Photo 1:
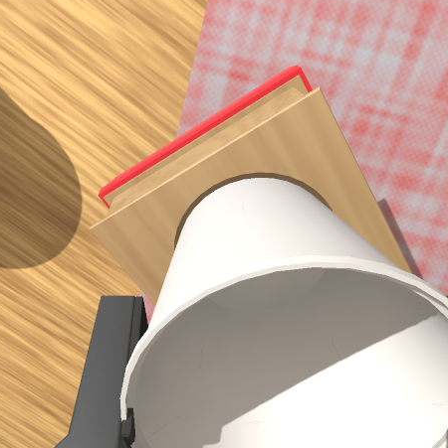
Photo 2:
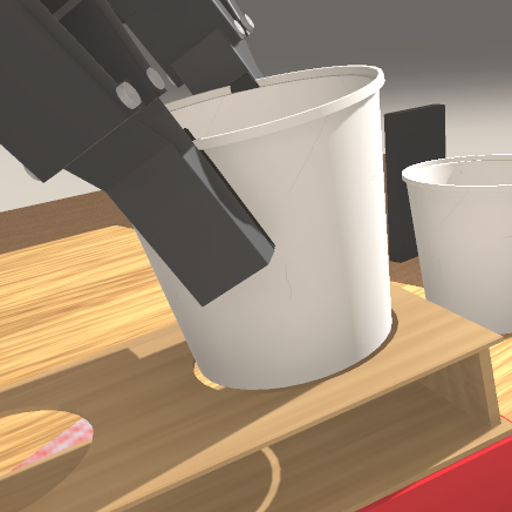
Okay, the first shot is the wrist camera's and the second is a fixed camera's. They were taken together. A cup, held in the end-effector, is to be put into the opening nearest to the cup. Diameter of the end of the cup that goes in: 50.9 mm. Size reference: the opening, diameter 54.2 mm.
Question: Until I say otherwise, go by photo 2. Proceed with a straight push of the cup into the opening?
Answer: Yes. It's lined up and straight, so slide it straight in.
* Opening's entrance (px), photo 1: [256, 249]
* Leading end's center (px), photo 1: [256, 250]
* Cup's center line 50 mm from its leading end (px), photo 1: [288, 368]
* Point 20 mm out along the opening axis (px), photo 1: [266, 286]
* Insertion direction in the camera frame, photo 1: [0.00, -0.43, 0.90]
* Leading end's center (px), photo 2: [294, 338]
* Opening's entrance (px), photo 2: [294, 339]
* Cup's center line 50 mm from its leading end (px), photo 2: [247, 151]
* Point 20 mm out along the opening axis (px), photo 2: [276, 268]
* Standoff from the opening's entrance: 0.1 mm
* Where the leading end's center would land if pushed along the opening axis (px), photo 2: [294, 339]
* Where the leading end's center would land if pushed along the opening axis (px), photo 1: [256, 249]
